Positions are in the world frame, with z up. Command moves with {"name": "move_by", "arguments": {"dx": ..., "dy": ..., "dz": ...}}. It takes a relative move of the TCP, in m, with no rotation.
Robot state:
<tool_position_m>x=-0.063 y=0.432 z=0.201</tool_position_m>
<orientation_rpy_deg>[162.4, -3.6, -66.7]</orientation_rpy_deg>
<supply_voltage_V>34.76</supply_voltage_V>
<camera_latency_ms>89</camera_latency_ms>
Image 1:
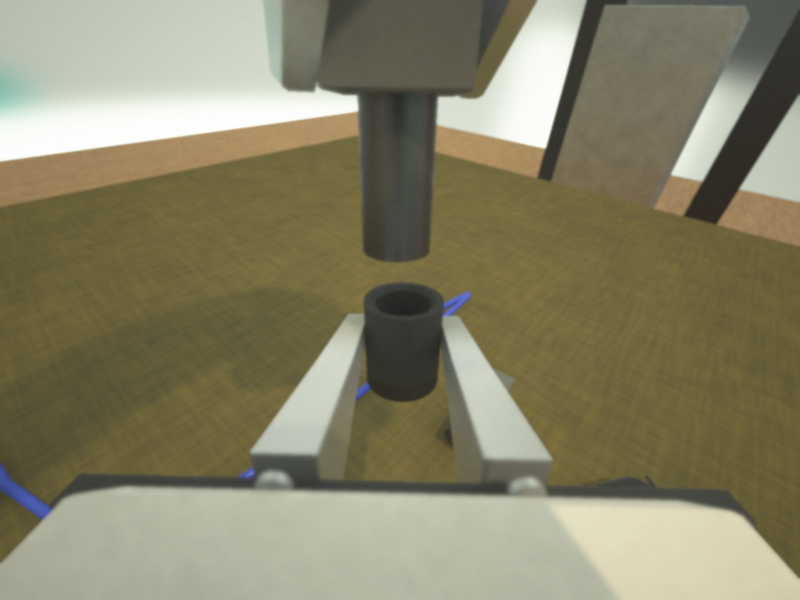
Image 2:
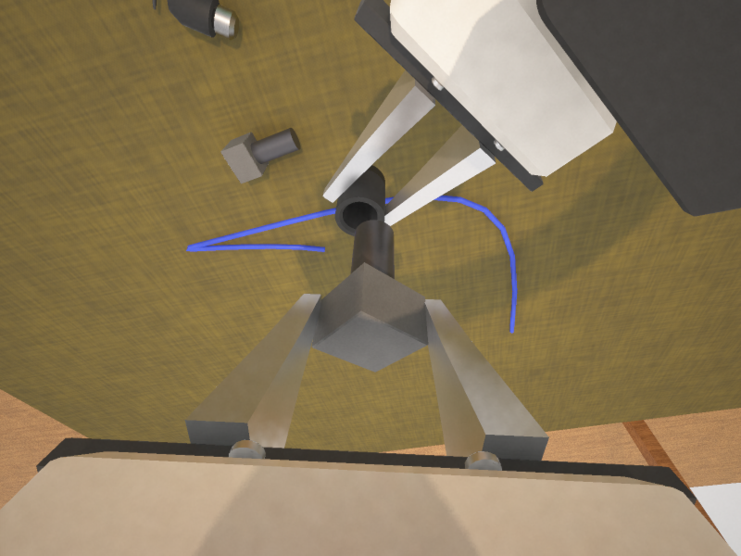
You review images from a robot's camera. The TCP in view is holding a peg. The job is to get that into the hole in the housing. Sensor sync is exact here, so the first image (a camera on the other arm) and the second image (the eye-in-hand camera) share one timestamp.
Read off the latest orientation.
[162.4, -3.6, -66.7]
